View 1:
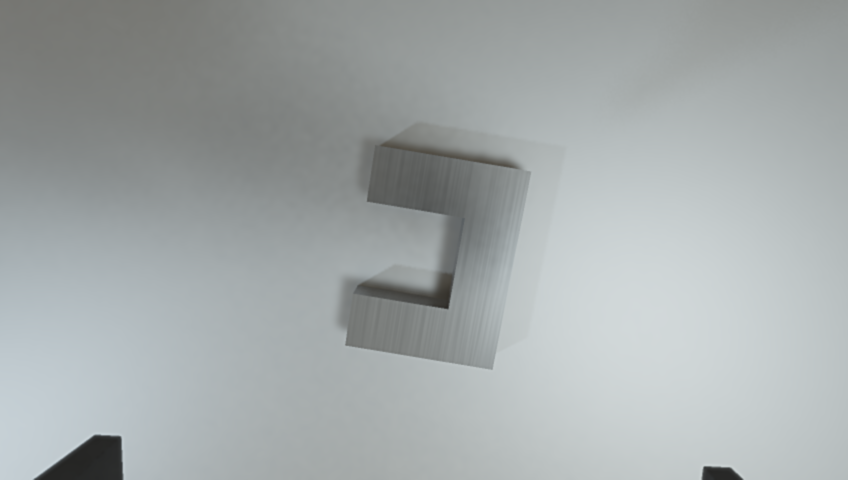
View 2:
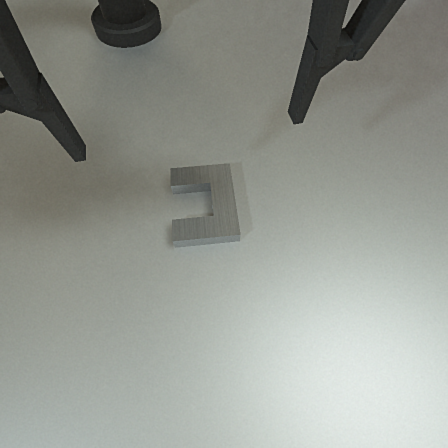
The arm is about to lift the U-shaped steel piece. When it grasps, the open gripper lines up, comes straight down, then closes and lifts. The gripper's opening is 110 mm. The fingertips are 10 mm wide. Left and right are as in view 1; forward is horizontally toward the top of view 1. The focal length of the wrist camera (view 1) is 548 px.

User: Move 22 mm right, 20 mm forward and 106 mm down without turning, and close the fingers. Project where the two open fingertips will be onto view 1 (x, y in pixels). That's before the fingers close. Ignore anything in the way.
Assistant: (333, 258) and (626, 272)

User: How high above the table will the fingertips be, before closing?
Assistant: 8 mm

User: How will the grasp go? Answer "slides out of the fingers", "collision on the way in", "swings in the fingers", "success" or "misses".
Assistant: success
